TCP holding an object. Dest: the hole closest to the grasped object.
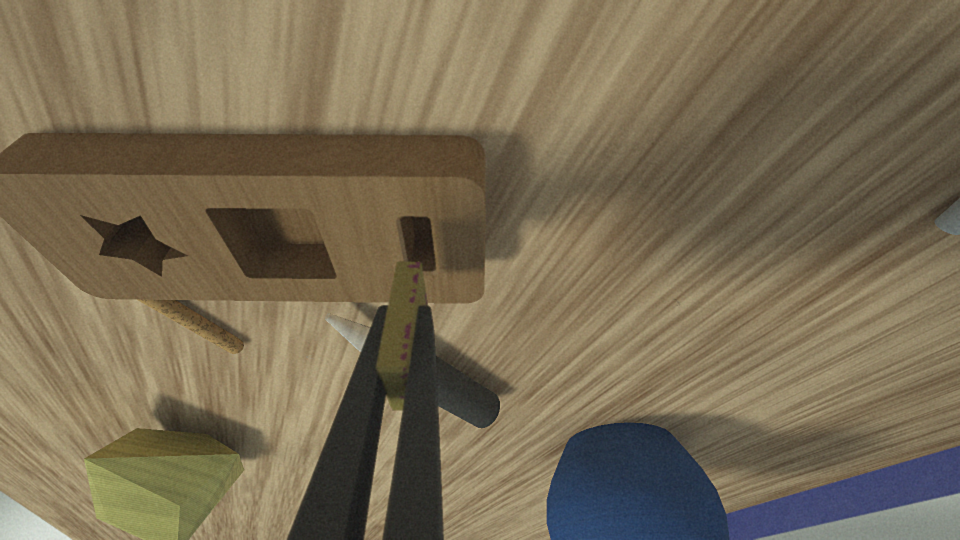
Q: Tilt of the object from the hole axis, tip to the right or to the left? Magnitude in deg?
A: 0 deg

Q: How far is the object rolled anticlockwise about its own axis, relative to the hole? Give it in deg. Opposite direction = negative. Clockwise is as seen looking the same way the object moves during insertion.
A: 0

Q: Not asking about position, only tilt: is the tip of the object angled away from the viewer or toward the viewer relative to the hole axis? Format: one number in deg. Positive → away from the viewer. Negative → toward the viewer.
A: 0

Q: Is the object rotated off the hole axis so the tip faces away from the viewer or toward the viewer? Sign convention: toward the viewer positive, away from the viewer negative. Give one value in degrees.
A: 0

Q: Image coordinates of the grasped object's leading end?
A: (413, 285)

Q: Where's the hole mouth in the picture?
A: (418, 247)

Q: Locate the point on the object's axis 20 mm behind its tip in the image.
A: (401, 369)

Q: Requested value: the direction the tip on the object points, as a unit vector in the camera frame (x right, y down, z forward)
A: [0.02, -0.75, 0.66]

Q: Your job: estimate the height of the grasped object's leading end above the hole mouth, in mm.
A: 10.4 mm

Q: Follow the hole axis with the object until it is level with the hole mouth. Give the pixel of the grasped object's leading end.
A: (419, 250)
